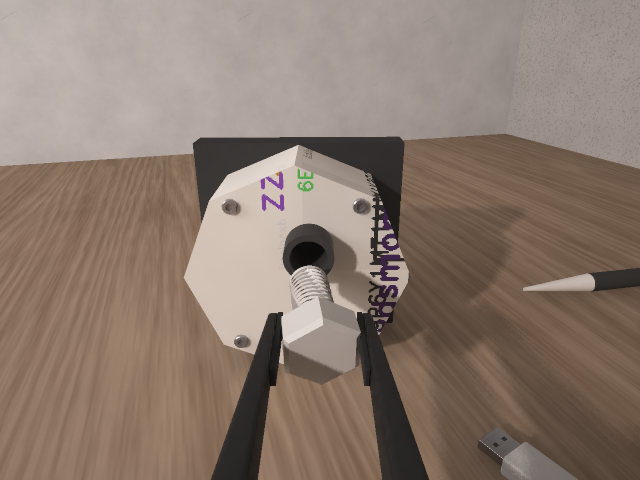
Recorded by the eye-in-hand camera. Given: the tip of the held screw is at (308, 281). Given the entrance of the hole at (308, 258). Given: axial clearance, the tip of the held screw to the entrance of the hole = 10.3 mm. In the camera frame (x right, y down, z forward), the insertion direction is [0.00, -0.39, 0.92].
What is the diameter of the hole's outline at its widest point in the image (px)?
38 px

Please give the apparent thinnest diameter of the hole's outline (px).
34 px

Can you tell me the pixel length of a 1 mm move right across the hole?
2.4

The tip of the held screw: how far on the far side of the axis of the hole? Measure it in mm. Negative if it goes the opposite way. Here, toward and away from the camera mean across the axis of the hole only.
5.2

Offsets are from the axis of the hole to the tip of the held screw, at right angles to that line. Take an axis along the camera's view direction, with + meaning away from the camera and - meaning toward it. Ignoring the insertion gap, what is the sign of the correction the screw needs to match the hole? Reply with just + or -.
-

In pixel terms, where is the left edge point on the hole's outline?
(289, 257)

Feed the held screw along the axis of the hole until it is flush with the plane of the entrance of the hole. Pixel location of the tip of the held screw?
(309, 269)

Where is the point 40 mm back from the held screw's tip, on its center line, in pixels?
(321, 347)

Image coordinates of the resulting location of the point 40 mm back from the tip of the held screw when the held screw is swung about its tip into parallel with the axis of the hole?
(305, 338)

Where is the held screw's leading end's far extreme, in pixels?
(307, 295)

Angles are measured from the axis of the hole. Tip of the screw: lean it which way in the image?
Right

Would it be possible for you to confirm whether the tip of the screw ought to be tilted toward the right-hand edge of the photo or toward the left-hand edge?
It ought to be tilted toward the right-hand edge.

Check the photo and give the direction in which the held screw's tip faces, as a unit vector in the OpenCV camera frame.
[-0.13, -0.47, 0.87]

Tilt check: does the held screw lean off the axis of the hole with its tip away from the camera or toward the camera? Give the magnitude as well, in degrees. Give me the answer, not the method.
Toward, 5°

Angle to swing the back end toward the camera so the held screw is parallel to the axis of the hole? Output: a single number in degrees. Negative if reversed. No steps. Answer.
5
